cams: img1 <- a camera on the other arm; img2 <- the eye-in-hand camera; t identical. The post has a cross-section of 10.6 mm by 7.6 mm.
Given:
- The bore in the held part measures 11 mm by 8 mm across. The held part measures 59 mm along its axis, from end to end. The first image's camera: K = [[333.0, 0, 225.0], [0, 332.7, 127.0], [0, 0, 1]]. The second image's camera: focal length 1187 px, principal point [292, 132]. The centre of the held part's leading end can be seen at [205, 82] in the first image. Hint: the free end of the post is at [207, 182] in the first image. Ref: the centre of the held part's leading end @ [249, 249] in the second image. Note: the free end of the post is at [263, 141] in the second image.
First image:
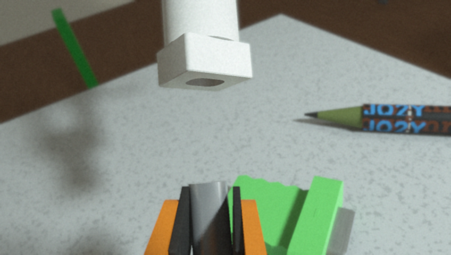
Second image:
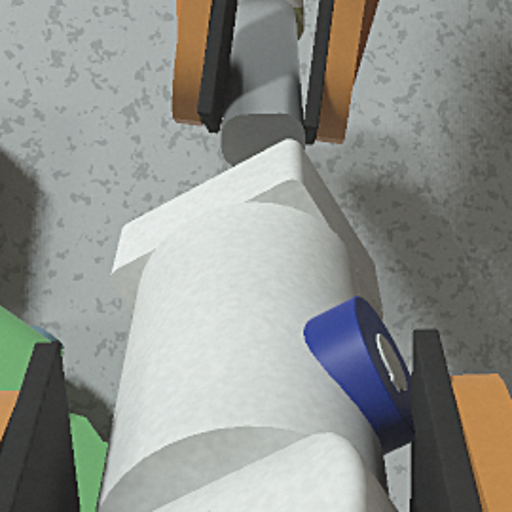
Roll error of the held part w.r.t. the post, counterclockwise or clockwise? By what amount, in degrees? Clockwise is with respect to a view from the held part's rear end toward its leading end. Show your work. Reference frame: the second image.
Across its leading end, its midline runs from [163, 293] to [338, 203]
Matched to the post, that would run from [148, 252] to [350, 246]
So it's rolled about 28° counterclockwise
So: 28° counterclockwise

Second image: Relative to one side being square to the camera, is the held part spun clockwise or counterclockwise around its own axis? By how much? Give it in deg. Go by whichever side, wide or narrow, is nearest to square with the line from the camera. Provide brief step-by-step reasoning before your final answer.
Across its leading end, its midline runs from [163, 293] to [338, 203]
Square to the camera, that would run from [147, 247] to [350, 251]
So it's rolled about 32° counterclockwise
So: 32° counterclockwise

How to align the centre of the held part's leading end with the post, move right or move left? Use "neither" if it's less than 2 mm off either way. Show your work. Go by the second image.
Leading end at [249, 249], post at [263, 141]
Gap along the axis ≈ 27.8 mm
Pushed straight on, it lands at [252, 142]
Its miss has a component of 11.0 px left
Scale that way ≈ 7.95 px/mm
Offset = 11.0 / 7.95 = 1.4 mm
So: neither

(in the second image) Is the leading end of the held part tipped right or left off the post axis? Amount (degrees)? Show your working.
Leading end at [249, 249]
30 mm back along its center line: [244, 427]
If it were straight, that would be at [244, 427]
The difference has a component of 0.0 px left
At about 12.34 px/mm, that's 0.0 / 12.34 = 0.0 mm
Its rear end leans asin(0.0 / 30) = 0° that way
So: 0°
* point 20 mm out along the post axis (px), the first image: [202, 110]
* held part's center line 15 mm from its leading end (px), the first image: [201, 31]
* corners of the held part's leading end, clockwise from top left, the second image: [116, 228], [294, 133], [379, 270], [207, 356]
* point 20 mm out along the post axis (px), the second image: [262, 214]
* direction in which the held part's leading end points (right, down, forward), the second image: [-0.02, -0.39, 0.92]
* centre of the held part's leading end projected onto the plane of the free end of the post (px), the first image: [212, 181]

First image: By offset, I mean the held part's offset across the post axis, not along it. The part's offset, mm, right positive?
1.4 mm

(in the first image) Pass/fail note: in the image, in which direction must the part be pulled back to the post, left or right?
Left
